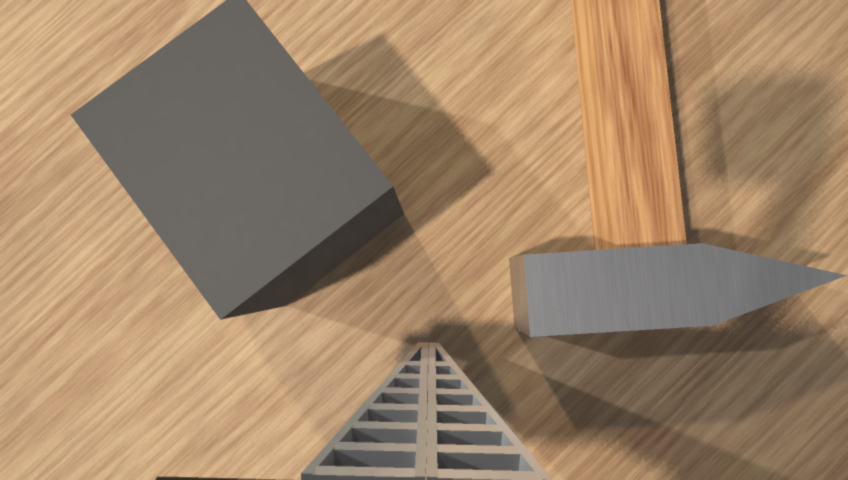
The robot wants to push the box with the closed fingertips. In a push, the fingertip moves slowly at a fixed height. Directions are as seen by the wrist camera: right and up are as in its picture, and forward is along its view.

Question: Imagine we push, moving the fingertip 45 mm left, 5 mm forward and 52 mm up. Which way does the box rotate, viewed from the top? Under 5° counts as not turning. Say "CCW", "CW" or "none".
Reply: none
